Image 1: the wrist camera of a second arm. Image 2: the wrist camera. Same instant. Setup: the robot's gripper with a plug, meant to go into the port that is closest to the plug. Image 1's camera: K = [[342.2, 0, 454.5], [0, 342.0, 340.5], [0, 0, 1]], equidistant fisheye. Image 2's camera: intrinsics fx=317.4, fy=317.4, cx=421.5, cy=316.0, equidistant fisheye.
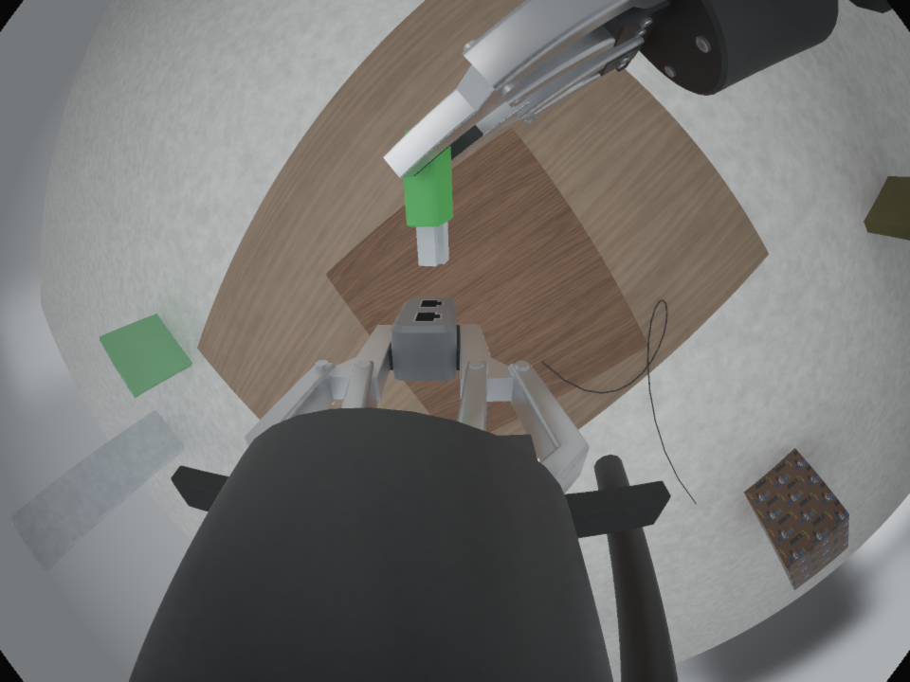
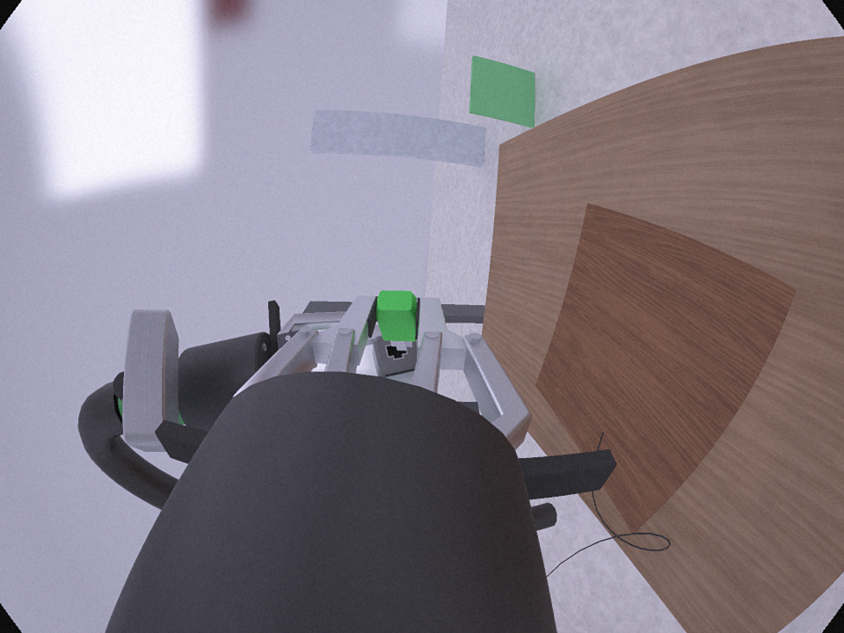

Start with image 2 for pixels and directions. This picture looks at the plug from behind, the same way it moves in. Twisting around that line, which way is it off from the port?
Clockwise.
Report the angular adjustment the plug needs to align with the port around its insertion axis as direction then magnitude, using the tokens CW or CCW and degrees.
CCW 17
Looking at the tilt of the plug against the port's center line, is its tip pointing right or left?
right
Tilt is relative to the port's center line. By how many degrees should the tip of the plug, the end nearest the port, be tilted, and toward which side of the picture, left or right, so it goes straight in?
10° to the left
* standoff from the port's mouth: 21.3 mm
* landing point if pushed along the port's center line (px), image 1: [433, 316]
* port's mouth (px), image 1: [425, 316]
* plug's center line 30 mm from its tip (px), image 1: [428, 181]
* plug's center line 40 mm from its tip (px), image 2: [396, 308]
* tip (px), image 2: [402, 341]
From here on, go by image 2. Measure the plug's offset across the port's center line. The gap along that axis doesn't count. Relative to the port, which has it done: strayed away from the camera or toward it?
toward
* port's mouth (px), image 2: [396, 349]
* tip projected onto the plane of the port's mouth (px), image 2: [398, 354]
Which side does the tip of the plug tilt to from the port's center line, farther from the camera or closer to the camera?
farther
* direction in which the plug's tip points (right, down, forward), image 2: [0.01, 0.44, 0.90]
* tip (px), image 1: [432, 261]
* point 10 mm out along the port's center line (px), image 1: [424, 291]
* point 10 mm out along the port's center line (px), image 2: [398, 343]
